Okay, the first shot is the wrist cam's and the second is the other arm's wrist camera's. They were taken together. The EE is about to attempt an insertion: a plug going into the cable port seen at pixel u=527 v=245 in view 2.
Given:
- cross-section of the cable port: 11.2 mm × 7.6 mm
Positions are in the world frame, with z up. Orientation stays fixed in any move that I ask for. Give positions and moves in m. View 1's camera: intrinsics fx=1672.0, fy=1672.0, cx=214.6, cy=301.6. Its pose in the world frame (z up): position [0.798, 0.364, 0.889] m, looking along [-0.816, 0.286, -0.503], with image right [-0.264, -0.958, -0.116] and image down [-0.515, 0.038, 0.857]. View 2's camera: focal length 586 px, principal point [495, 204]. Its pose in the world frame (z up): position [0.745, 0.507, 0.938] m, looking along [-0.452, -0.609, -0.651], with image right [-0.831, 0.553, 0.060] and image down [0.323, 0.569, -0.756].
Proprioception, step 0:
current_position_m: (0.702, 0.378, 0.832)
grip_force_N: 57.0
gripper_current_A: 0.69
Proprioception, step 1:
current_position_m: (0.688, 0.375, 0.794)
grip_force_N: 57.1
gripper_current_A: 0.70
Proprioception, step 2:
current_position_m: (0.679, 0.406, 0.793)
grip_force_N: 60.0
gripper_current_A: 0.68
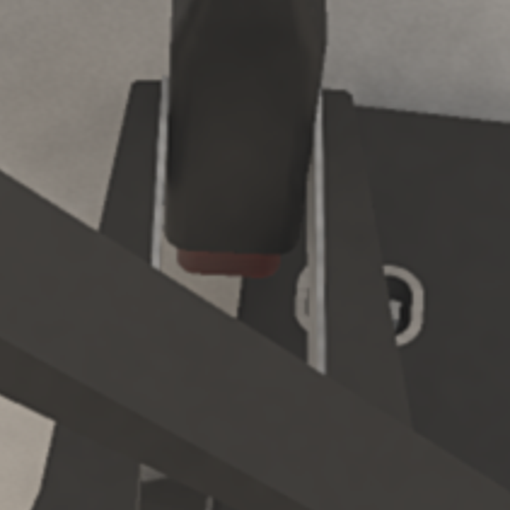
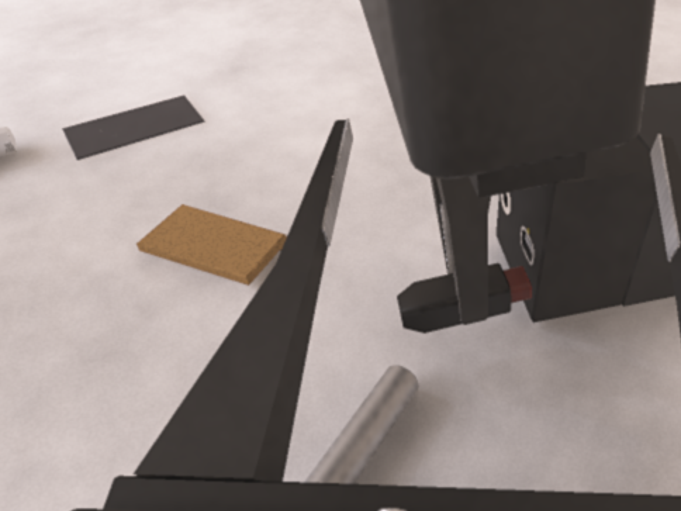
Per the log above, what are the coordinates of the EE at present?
(0.679, 0.406, 0.793)
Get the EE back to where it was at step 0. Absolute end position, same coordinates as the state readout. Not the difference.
(0.702, 0.378, 0.832)
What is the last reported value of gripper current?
0.68 A
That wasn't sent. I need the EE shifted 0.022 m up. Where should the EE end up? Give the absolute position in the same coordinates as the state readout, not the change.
(0.679, 0.406, 0.815)
